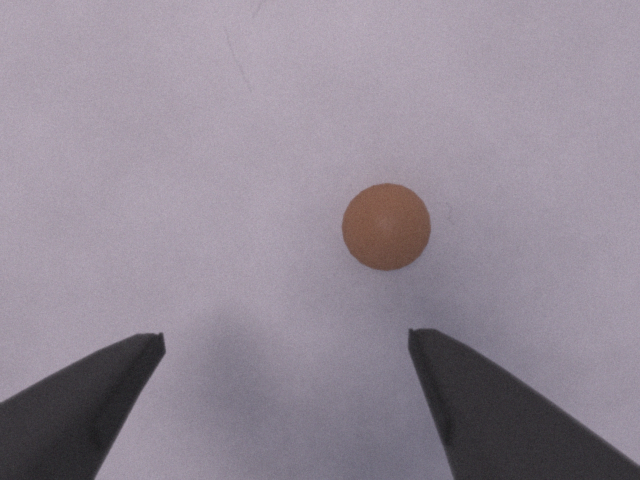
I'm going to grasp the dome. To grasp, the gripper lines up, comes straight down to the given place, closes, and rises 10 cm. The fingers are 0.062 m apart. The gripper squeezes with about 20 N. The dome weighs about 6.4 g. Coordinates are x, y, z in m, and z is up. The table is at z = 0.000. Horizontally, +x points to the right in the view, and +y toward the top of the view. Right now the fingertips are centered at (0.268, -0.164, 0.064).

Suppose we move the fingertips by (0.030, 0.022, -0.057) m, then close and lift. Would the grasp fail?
Yes.

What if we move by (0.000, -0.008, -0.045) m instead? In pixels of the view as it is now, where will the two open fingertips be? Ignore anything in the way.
(211, 295) and (381, 292)

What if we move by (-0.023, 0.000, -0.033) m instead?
(132, 290) and (319, 286)

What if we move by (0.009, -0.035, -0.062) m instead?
(248, 337) and (395, 335)

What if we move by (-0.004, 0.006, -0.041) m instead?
(192, 263) and (373, 260)
